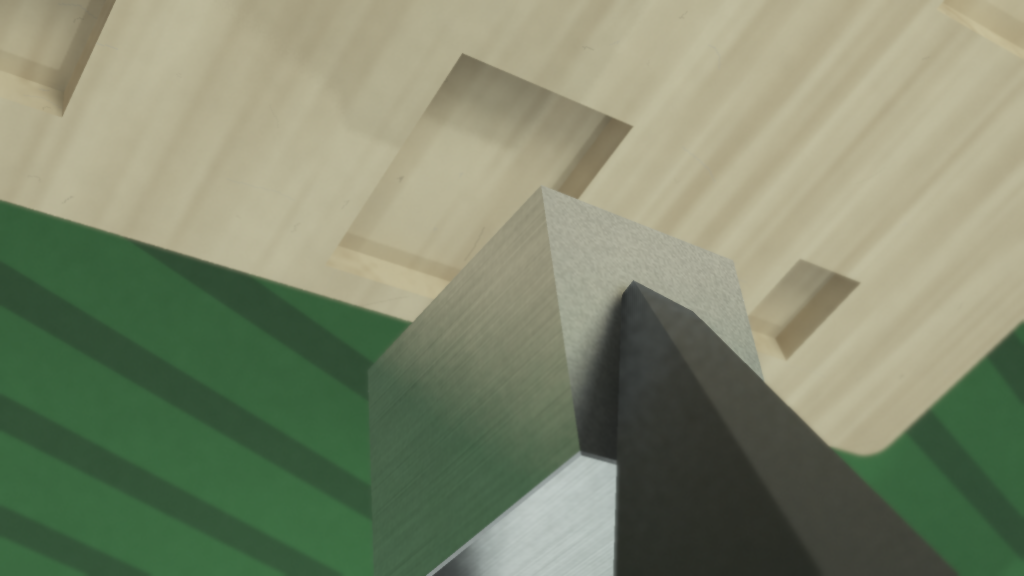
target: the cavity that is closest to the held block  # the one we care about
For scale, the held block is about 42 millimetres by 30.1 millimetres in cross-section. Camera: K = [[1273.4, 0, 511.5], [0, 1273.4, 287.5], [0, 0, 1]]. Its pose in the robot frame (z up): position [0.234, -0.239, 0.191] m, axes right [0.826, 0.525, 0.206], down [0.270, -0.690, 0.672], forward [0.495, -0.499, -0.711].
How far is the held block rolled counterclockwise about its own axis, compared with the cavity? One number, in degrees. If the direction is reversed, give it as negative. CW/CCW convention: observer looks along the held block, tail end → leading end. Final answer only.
0
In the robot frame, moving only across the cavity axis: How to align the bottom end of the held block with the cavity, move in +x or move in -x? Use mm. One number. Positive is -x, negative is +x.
-1.7
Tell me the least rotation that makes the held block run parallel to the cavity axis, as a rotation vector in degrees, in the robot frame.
[-11, 1, 0]
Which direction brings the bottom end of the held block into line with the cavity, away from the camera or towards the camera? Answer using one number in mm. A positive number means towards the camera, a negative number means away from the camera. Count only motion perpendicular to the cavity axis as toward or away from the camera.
-6.4
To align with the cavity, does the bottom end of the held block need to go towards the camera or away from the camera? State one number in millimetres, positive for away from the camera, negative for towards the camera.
6.4
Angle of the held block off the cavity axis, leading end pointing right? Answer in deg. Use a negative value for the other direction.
8
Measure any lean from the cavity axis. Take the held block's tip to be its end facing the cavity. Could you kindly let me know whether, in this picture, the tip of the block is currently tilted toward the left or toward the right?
The tip is tilted toward the right.
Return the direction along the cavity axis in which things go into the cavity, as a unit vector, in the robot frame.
[0.00, 0.00, -1.00]
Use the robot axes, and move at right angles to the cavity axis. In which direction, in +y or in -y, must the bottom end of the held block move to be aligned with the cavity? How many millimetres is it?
7.4 mm -y
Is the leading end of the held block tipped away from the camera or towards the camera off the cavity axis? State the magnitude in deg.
7° towards
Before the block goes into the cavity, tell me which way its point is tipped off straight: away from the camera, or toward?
Toward
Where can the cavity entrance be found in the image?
(476, 196)
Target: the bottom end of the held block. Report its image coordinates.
(543, 315)
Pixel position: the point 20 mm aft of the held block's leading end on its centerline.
(561, 444)
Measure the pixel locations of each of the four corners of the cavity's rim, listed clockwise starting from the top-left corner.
(462, 53), (633, 126), (489, 316), (325, 265)
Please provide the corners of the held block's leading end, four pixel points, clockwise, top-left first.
(540, 183), (732, 258), (546, 419), (367, 368)
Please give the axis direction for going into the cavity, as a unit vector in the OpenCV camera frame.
[-0.21, -0.67, 0.71]
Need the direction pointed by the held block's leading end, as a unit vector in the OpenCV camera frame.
[-0.09, -0.78, 0.61]
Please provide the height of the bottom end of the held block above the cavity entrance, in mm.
34.8
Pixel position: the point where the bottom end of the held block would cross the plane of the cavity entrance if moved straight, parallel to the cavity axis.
(492, 158)
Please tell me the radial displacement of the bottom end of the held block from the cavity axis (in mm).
7.6
